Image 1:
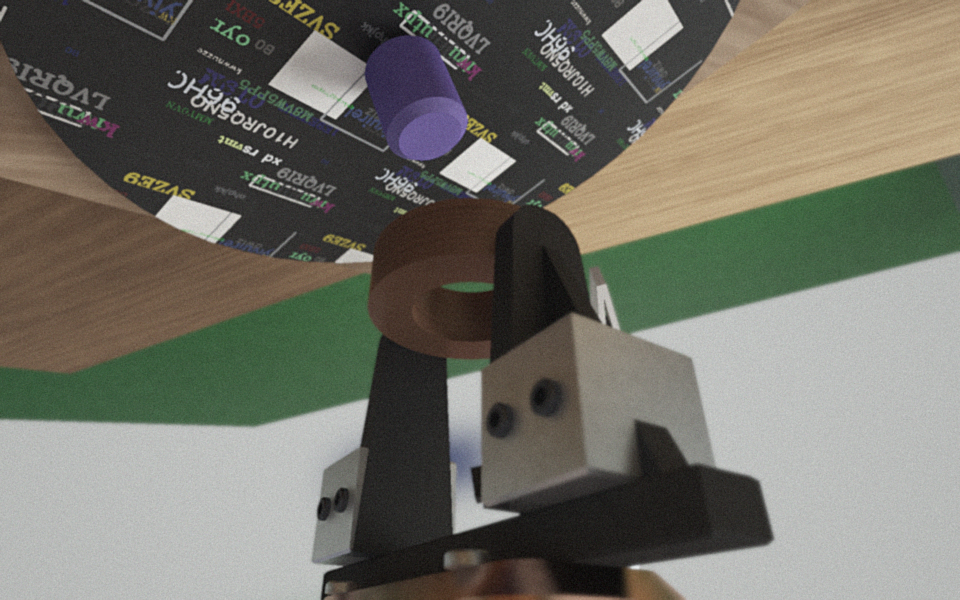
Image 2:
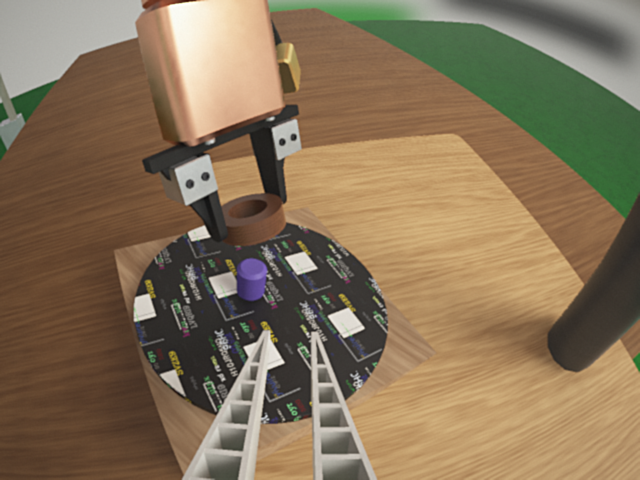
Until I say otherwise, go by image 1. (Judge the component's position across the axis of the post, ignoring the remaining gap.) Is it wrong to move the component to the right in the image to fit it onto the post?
No
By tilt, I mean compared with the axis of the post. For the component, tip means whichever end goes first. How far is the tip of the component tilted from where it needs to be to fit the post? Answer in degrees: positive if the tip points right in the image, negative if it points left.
+17°
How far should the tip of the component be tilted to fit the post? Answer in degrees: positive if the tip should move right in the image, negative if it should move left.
-17°
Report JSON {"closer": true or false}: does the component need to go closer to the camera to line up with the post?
{"closer": true}
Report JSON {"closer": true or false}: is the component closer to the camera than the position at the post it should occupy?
{"closer": false}
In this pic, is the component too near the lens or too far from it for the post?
Too far
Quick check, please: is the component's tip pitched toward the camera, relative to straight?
No
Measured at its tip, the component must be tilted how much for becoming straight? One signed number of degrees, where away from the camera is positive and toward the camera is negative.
-10°
